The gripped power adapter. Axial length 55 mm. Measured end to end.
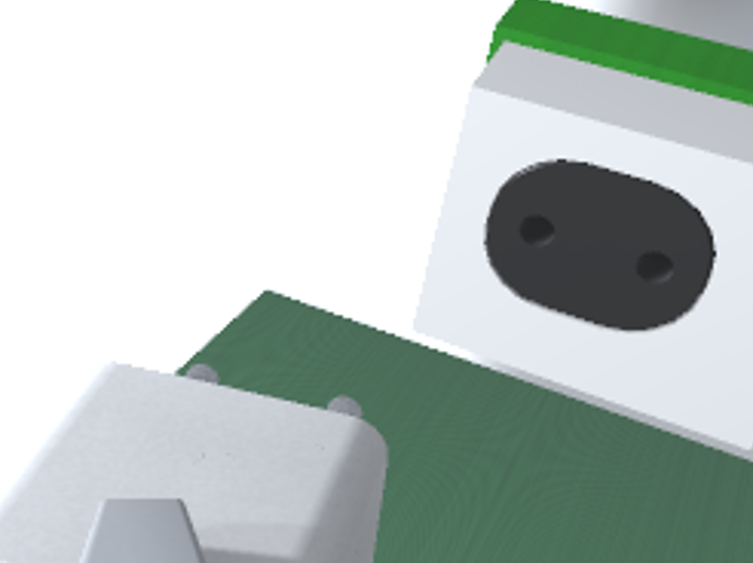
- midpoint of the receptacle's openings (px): (594, 248)
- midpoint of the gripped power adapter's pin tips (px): (274, 392)
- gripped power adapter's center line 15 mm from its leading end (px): (236, 459)
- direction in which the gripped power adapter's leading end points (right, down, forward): [0.39, -0.54, 0.75]
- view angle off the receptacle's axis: 31 degrees
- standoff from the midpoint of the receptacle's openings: 68.4 mm
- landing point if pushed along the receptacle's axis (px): (443, 161)

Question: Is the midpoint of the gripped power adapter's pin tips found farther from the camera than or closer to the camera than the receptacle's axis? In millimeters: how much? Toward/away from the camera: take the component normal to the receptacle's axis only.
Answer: 1.0 mm closer

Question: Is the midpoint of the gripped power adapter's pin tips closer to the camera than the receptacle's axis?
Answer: yes

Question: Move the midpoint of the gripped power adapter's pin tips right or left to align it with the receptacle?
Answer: right

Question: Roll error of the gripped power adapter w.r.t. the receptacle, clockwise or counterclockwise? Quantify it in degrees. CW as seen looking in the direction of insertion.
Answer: 5 degrees counterclockwise

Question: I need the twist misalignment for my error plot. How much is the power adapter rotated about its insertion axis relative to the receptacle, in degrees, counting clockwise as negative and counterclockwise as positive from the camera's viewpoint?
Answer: 5°

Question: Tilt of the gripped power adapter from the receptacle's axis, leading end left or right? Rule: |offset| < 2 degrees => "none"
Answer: left

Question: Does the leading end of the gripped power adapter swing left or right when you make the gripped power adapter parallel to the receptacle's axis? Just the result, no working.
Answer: right

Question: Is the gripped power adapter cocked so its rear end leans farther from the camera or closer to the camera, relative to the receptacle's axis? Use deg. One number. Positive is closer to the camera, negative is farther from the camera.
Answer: 5

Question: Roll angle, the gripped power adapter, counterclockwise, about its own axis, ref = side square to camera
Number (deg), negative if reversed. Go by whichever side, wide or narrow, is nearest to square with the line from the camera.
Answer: 20
